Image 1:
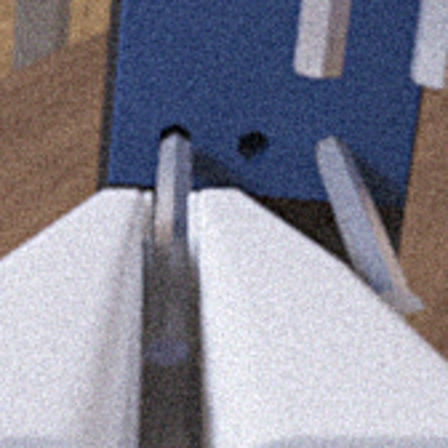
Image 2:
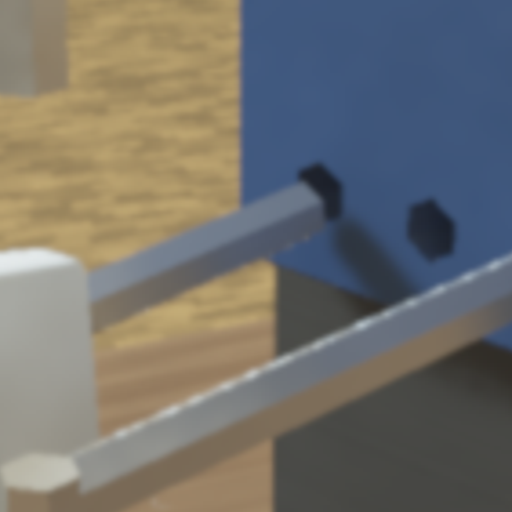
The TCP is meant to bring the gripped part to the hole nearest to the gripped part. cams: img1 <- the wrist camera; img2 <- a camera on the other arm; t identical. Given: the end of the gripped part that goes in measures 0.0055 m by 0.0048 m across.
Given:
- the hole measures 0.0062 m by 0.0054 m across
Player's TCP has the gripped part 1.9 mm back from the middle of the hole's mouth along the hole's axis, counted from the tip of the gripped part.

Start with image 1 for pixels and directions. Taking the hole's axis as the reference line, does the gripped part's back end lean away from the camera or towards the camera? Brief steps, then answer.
If it were straight, the gripped part would be seen about 20° from end-on
It's seen about 23° from end-on
Its back end leans 23 - 20 = 3° away from the camera, so its leading end points towards the camera
Final answer: Away
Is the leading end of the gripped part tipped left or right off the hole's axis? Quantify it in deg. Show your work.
Leading end at [175, 149]
50 mm back along its center line: [168, 311]
If it were straight, that would be at [175, 294]
The difference has a component of 7.1 px left
At about 8.29 px/mm, that's 7.1 / 8.29 = 0.9 mm
Its back end leans asin(0.9 / 50) = 1° that way, so its leading end points right
Final answer: 1 degree right
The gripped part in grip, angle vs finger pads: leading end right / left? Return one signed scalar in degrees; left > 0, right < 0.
-1
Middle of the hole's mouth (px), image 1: [175, 139]
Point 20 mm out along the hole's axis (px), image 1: [175, 185]
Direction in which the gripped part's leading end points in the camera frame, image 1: [0.02, -0.30, 0.95]
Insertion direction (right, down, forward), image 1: [0.00, -0.25, 0.97]
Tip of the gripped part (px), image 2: [307, 209]
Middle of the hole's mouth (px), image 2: [320, 193]
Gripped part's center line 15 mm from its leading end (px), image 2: [185, 262]
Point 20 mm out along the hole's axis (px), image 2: [159, 254]
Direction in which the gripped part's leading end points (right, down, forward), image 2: [0.61, -0.30, 0.73]
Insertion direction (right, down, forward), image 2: [0.60, -0.26, 0.76]
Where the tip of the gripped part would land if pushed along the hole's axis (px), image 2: [321, 204]
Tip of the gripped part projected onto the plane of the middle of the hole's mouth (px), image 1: [175, 145]
